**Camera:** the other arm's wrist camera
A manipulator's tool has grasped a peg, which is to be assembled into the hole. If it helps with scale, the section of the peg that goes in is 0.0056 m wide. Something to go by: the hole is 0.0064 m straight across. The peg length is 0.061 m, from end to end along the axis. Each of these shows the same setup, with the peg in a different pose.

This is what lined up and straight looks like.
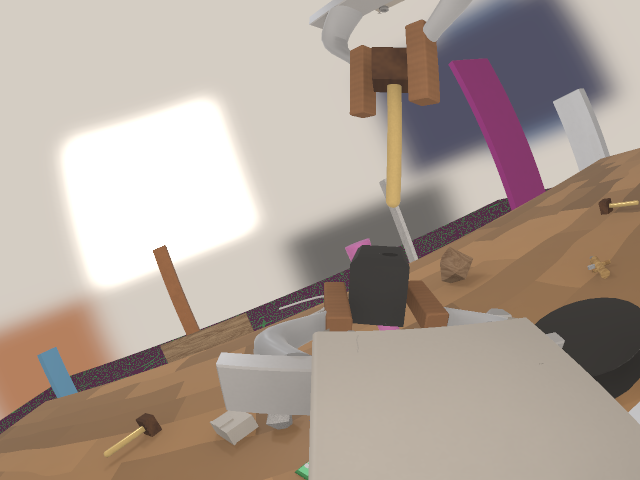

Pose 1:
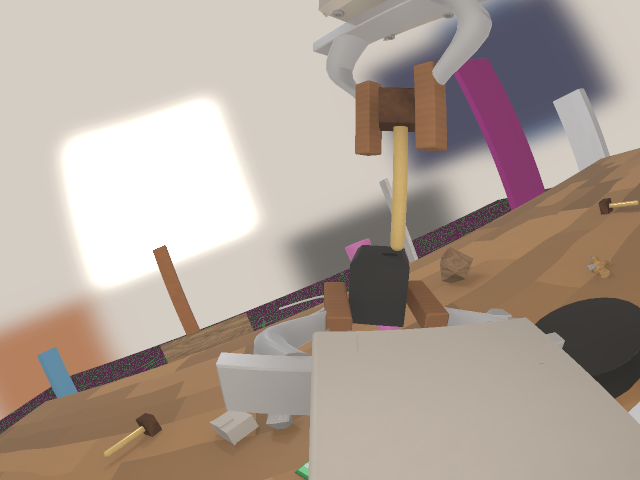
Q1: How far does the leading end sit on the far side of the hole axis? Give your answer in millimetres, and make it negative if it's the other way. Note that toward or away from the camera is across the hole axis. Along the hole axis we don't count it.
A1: +0.8
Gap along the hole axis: 1.5 mm
